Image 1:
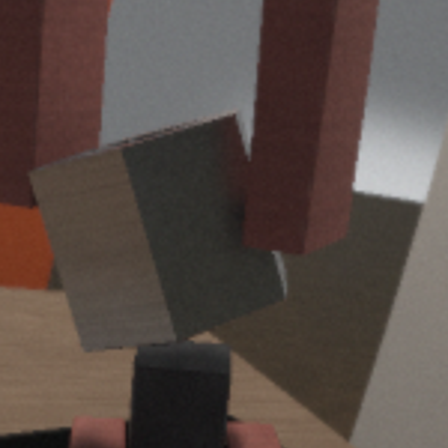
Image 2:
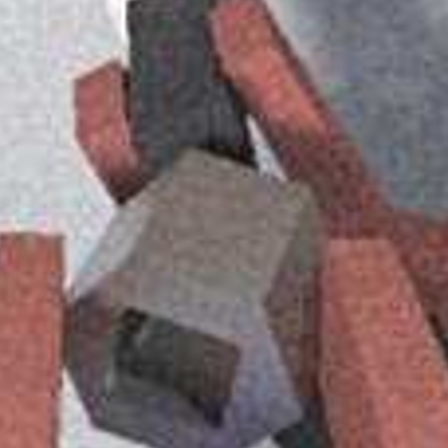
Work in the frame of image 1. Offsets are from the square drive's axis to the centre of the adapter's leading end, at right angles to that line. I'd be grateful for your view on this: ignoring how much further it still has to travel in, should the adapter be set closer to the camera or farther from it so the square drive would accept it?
farther
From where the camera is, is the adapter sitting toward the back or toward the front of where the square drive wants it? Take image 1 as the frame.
front
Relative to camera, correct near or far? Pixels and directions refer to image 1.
Far
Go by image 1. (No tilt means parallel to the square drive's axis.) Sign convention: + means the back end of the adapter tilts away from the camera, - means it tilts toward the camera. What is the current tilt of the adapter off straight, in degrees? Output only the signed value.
+3
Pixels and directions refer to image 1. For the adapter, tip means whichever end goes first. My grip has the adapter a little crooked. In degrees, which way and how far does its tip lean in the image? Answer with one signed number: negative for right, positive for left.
-20°
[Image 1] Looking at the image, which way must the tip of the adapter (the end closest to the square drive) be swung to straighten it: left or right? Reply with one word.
left
